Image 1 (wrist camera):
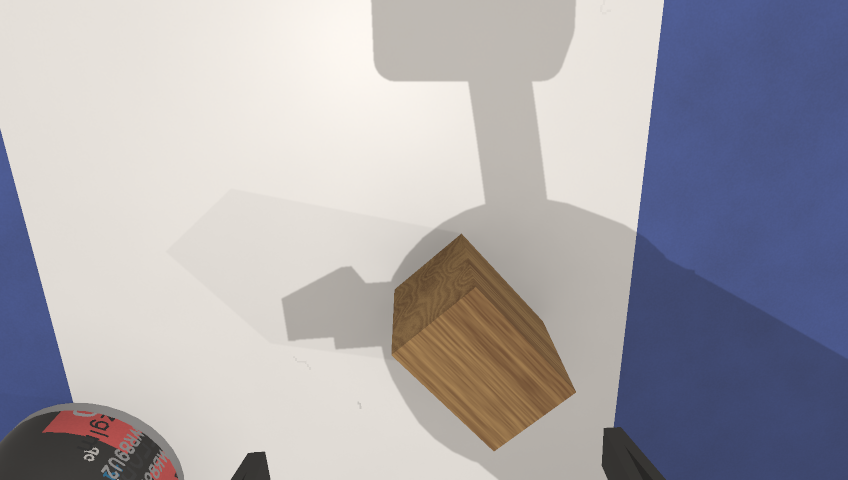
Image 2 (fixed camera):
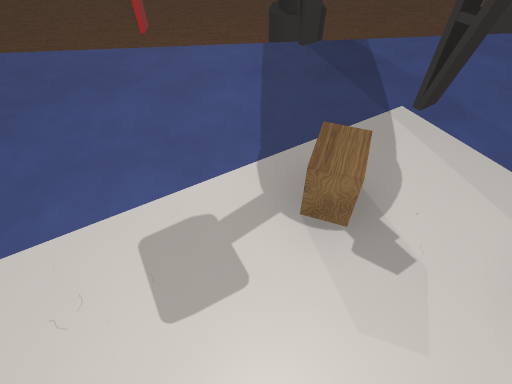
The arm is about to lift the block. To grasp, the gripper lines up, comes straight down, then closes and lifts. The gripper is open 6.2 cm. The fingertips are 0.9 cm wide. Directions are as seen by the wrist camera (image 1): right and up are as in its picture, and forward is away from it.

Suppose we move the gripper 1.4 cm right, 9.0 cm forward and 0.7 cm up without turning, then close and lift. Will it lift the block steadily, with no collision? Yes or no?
Yes
